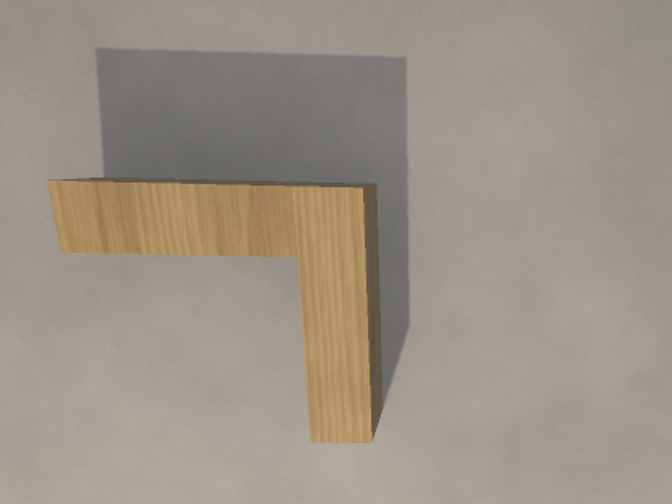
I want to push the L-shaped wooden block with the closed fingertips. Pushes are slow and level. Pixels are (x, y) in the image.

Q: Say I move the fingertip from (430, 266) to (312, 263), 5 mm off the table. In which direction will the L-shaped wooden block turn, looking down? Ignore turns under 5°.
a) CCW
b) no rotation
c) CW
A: b
